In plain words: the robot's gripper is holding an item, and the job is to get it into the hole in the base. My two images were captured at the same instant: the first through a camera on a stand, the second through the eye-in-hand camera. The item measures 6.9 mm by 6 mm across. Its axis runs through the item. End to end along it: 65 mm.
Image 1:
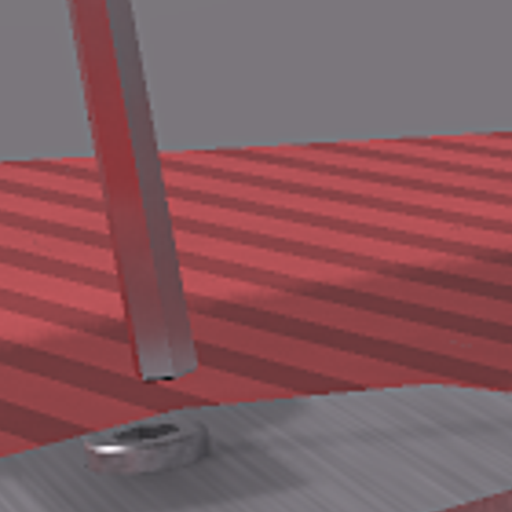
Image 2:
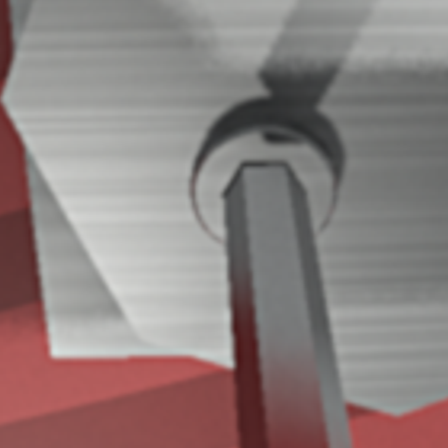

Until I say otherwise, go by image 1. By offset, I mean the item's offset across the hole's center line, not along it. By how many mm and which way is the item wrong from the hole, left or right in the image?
3 mm right

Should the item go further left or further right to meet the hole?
left

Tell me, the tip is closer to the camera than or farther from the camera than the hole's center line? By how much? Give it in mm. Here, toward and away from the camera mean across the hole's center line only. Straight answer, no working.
Farther, 1 mm

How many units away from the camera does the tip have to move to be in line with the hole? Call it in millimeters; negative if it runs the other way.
-1

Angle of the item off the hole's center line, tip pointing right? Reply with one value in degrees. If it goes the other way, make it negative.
3

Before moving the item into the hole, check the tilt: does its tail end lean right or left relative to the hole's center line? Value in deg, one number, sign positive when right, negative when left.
-3

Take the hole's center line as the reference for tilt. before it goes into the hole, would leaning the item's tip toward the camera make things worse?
no

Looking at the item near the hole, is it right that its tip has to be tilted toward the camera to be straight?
Yes
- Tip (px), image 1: (167, 374)
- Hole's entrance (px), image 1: (145, 432)
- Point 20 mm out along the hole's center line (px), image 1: (119, 237)
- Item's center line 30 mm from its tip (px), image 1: (114, 87)
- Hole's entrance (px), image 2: (264, 195)
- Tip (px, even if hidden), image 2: (264, 194)
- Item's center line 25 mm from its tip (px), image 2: (289, 400)
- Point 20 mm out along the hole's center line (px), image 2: (271, 328)
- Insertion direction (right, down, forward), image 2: [-0.07, -0.43, 0.90]
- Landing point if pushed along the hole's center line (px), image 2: (263, 164)
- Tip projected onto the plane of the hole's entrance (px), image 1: (174, 427)
